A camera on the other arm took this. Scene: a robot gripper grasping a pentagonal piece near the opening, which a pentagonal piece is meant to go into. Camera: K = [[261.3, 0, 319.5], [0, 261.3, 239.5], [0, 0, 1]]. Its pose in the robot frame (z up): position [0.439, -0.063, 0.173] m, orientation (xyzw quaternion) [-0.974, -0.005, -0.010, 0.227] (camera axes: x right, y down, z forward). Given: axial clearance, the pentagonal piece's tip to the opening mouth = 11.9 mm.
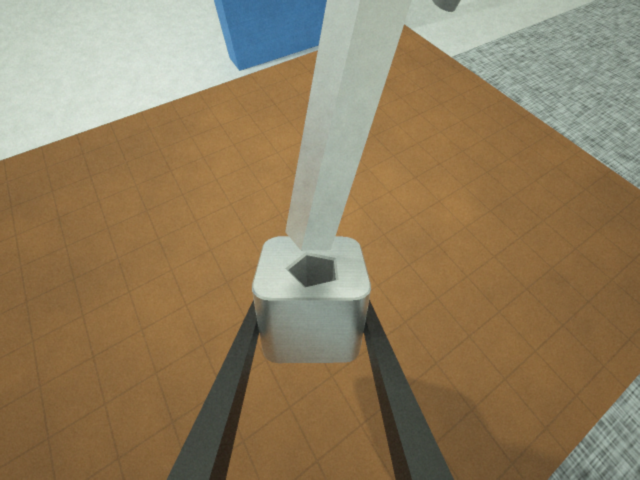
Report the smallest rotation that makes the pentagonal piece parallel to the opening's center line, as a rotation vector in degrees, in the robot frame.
[-3, -10, 6]
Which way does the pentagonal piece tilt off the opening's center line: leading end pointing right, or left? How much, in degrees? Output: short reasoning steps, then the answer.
Leading end at x=310, y=236
50 mm back along its center line: x=355, y=60
If it were straight, that would be at x=310, y=54
The difference has a component of 44.2 px right
At about 4.42 px/mm, that's 44.2 / 4.42 = 10.0 mm
Its back end leans asin(10.0 / 50) = 12° that way, so its leading end points left
Final answer: left, 12°
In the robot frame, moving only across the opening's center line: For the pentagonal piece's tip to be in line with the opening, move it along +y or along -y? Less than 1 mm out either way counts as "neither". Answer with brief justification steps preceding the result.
Move right ≈ 1.3 mm, along [1.00, 0.01, -0.01]
Move to the far side ≈ -2.1 mm, along [-0.01, 0.87, -0.50]
y: 1.3 × 0.01 + -2.1 × 0.87 = -1.8 mm
Final answer: -y
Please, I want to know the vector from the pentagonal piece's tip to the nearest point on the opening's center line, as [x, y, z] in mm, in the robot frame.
[1.3, -1.8, 1.0]
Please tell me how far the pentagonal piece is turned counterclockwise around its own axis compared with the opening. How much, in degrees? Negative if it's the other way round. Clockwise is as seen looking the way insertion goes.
-2
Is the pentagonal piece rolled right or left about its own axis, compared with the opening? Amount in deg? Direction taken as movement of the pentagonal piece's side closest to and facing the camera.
left, 2°
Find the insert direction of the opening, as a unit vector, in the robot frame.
[0.00, -0.50, -0.87]
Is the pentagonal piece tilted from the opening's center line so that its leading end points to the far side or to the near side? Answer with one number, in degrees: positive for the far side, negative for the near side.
3
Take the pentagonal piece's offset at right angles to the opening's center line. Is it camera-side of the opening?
No.
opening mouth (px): x=314, y=268
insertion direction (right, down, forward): [-0.02, 0.83, 0.56]
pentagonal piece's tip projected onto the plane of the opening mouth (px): x=310, y=264
